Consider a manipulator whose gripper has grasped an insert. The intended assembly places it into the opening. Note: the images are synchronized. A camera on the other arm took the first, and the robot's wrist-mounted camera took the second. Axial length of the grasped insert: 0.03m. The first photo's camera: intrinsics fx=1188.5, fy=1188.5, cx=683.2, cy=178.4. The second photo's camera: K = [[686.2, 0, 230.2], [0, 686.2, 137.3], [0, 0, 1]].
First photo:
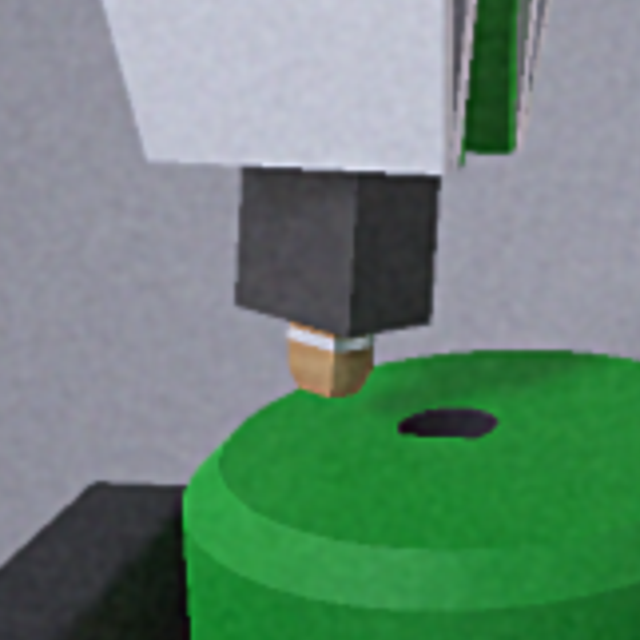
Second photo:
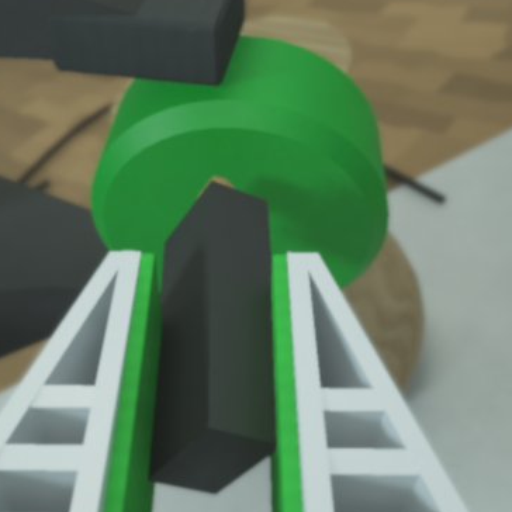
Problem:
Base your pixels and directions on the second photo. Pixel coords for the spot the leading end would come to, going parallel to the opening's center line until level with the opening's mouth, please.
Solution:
[217, 171]
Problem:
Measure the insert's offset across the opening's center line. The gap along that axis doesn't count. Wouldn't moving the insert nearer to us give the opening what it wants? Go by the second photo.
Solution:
No
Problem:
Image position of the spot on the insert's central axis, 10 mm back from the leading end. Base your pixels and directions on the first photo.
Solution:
[336, 234]
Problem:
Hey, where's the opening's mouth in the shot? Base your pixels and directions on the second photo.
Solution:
[237, 215]
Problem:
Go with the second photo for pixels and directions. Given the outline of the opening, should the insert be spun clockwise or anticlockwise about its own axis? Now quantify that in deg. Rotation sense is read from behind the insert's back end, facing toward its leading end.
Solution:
anticlockwise, 30 degrees
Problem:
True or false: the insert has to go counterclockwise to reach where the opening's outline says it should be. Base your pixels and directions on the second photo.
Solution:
True.
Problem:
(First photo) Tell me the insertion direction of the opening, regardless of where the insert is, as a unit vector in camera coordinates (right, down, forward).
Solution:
[-0.01, 0.99, 0.17]
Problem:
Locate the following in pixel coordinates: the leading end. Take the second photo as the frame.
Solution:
[214, 189]
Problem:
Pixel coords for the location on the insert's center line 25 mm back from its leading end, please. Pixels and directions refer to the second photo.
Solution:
[212, 404]
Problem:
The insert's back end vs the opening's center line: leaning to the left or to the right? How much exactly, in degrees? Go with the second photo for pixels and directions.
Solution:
right, 6 degrees
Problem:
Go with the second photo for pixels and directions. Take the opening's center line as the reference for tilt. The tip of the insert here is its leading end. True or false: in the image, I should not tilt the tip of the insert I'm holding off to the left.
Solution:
True
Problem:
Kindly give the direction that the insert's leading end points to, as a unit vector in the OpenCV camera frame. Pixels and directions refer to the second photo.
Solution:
[-0.01, -0.68, 0.73]
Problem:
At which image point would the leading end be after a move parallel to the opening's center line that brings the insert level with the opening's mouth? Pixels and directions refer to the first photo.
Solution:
[330, 433]
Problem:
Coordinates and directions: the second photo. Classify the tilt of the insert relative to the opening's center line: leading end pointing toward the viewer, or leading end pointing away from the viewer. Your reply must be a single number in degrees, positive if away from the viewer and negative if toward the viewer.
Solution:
-3
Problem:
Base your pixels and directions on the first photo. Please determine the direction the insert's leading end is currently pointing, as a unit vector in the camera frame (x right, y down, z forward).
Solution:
[-0.08, 0.99, 0.08]
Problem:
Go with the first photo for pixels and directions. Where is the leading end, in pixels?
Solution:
[328, 389]
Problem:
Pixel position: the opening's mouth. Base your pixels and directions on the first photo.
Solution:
[447, 424]
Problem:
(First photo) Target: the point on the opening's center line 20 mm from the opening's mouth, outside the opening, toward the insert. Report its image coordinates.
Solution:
[438, 122]
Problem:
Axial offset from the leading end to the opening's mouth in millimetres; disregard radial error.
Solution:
3 mm
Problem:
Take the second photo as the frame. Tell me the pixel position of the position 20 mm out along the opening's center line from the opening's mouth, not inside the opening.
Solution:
[221, 360]
